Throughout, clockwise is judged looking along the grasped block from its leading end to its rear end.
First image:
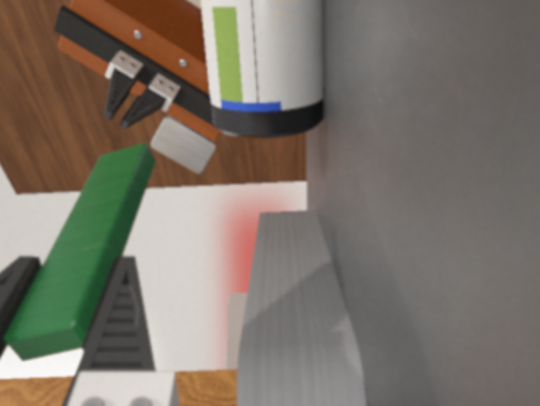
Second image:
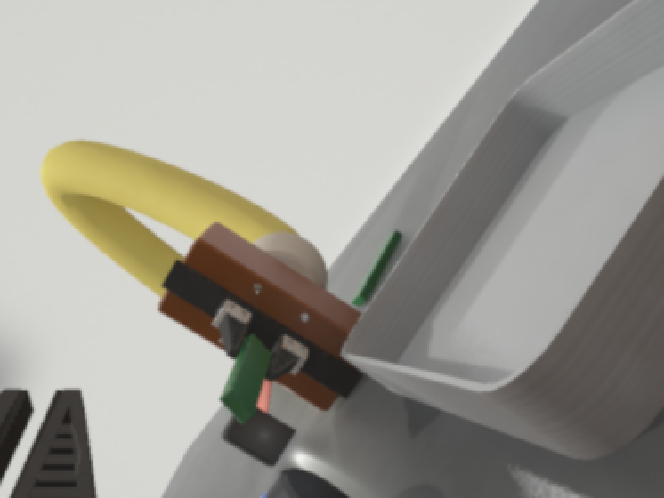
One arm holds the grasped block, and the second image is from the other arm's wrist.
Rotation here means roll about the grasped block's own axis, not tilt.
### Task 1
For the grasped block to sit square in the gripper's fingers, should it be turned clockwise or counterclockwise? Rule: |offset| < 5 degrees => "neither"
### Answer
Counterclockwise
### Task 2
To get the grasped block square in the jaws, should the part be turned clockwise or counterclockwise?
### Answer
Counterclockwise
